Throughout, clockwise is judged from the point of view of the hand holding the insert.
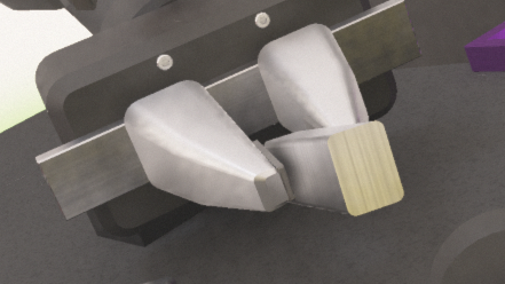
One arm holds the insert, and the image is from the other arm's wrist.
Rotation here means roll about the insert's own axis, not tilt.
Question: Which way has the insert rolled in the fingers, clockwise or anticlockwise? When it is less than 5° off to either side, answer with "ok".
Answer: anticlockwise
